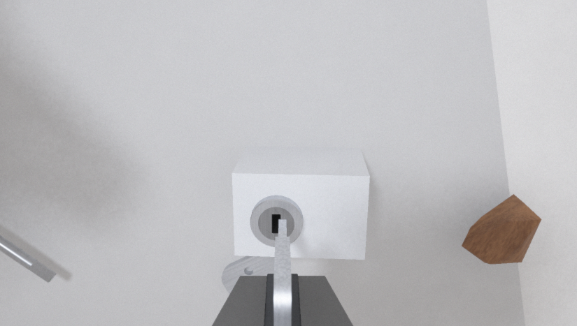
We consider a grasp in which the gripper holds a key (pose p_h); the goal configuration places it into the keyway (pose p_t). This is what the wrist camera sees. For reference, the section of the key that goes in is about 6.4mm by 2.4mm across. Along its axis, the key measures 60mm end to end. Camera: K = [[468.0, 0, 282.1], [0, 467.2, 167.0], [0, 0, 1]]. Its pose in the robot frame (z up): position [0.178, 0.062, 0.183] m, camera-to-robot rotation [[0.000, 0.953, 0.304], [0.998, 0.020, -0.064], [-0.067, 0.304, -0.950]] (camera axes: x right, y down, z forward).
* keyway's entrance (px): (276, 223)
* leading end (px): (282, 222)
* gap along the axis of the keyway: 7 mm
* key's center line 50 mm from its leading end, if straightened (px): (267, 317)

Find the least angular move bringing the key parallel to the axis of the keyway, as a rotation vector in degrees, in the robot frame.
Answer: [4, 0, 0]

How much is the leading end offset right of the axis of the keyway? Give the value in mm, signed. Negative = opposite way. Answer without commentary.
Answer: 2

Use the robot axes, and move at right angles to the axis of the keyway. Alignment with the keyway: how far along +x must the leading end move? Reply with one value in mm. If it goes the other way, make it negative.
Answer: 4

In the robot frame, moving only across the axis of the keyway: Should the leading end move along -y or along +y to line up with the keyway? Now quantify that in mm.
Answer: -y, 3 mm

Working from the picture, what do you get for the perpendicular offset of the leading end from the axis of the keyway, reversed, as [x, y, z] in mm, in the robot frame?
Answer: [3.9, -2.6, 0.0]

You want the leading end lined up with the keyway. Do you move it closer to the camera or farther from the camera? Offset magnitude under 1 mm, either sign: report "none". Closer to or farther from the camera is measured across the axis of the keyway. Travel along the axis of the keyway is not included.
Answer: farther

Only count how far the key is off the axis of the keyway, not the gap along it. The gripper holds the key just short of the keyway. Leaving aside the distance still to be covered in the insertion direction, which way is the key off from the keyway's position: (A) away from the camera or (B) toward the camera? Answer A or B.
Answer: B

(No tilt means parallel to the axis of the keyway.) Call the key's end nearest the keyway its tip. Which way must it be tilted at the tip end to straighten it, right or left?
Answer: right

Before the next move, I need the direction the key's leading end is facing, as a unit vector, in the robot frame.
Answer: [0.00, -0.07, -1.00]
